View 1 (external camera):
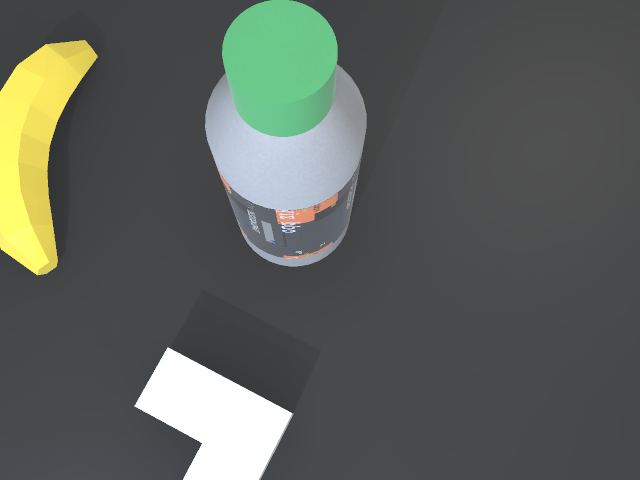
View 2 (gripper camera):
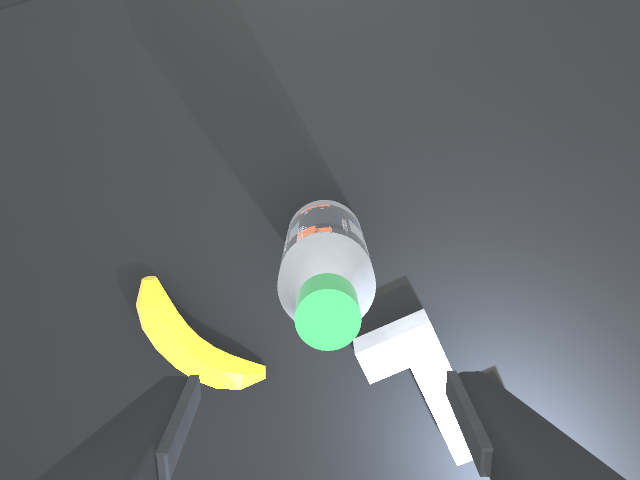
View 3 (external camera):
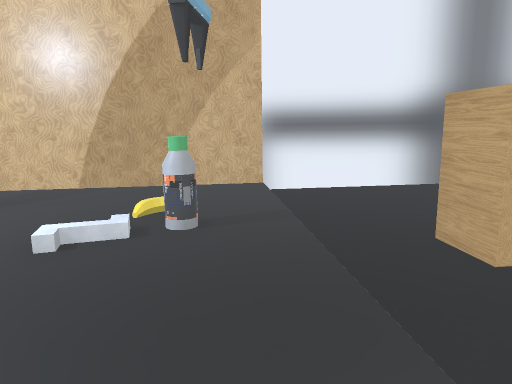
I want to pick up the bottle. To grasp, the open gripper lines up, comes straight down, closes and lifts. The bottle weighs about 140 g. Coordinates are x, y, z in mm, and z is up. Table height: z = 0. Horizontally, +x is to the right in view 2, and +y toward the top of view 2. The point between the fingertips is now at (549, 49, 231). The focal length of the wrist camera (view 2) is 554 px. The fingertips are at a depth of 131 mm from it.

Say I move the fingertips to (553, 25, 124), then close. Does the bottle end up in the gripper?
Yes.

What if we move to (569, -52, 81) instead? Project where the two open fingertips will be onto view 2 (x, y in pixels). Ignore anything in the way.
(305, 407) and (411, 405)

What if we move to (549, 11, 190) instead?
(233, 424) and (410, 421)

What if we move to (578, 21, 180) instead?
(321, 381) and (492, 379)
